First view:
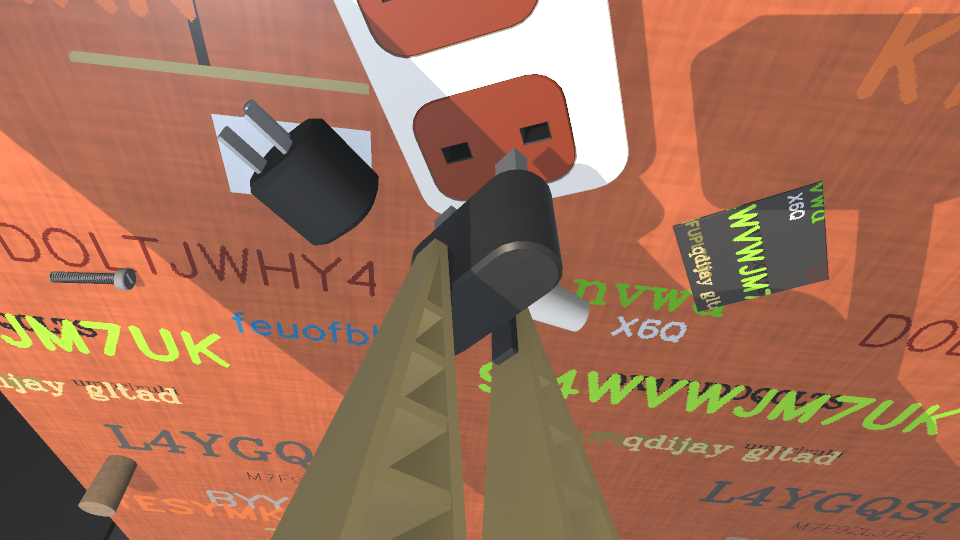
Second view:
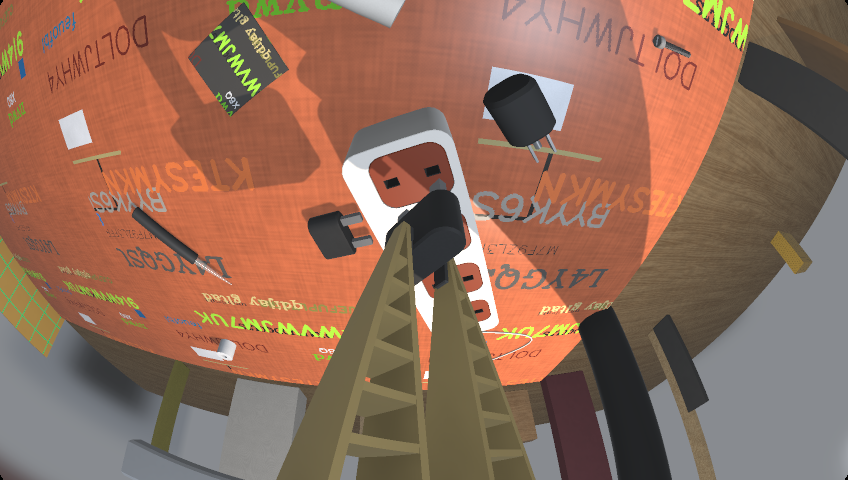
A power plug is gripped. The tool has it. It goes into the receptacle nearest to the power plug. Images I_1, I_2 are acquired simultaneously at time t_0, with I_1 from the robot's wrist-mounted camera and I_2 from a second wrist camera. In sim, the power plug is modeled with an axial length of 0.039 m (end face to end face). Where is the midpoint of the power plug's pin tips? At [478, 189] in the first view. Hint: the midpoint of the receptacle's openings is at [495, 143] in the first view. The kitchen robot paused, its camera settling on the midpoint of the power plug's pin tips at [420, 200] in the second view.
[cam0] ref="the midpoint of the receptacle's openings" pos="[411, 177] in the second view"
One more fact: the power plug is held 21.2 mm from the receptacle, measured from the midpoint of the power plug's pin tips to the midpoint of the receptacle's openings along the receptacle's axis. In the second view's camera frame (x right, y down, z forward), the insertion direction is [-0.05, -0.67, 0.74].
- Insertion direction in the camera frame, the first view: [0.05, -0.69, 0.72]
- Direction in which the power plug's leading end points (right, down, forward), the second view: [-0.01, -0.67, 0.74]
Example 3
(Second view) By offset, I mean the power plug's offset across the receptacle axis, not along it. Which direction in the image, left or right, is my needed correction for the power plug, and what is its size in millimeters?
Left, 3.7 mm
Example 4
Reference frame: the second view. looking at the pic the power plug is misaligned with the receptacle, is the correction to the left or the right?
to the left
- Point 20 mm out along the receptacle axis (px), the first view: [494, 186]
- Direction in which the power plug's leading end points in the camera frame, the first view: [0.01, -0.69, 0.72]
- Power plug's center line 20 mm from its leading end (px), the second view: [421, 228]
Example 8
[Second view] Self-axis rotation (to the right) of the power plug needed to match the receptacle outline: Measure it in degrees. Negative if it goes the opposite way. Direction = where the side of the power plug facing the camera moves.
31
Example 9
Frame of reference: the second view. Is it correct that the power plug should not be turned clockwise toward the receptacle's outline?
No
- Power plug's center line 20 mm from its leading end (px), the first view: [478, 242]
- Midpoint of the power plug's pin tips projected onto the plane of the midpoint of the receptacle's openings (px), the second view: [419, 176]
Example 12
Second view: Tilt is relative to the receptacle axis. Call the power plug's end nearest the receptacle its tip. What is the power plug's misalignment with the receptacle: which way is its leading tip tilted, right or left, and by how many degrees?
Right, 2 degrees
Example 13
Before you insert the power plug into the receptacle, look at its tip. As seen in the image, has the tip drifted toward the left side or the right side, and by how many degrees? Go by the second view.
The right side, 2 degrees
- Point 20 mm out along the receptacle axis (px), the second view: [412, 198]
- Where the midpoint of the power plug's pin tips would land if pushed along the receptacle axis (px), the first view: [482, 143]
